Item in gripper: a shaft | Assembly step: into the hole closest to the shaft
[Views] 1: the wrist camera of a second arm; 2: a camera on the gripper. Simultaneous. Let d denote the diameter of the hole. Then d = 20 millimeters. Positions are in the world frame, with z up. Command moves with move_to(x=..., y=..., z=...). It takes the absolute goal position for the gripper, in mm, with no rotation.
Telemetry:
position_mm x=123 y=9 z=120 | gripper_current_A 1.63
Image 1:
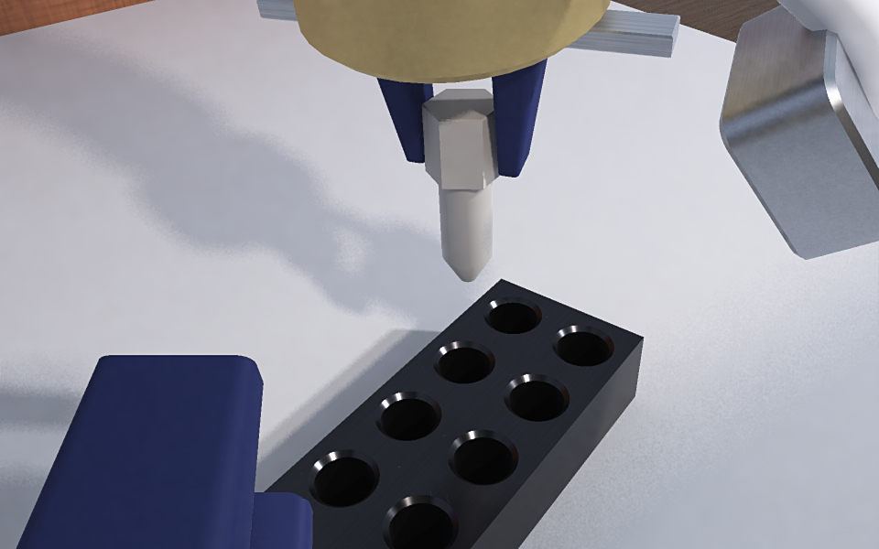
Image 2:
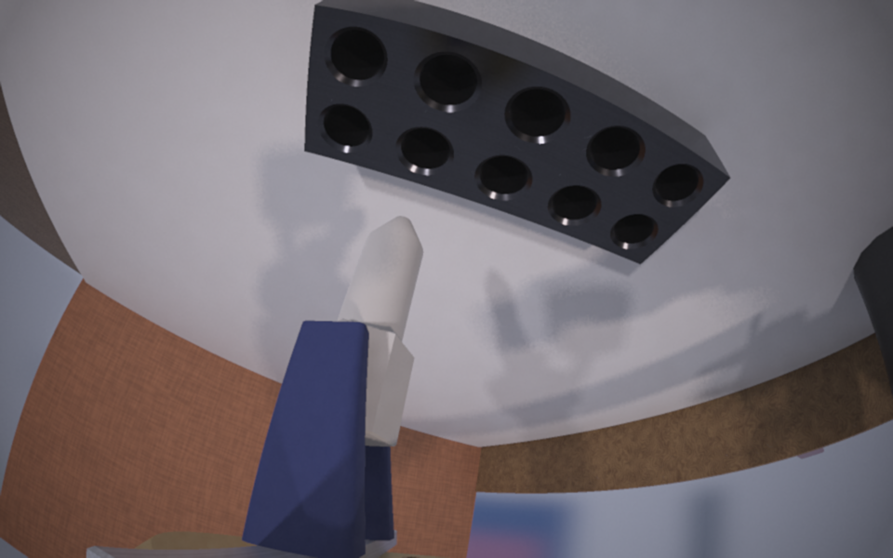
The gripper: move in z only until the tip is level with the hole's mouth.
move_to(x=123, y=9, z=78)

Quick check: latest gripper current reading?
1.63 A

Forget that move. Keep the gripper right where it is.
move_to(x=123, y=9, z=120)
